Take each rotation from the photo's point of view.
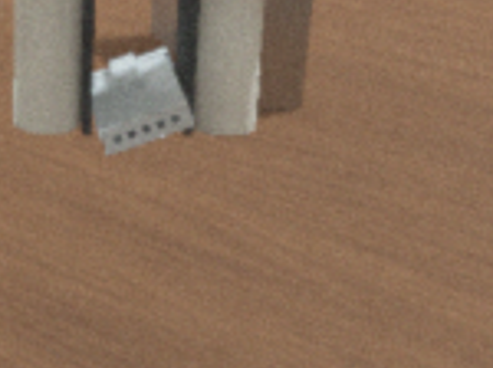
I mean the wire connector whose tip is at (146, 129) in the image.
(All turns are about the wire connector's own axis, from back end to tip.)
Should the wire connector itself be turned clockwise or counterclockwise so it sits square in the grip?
clockwise
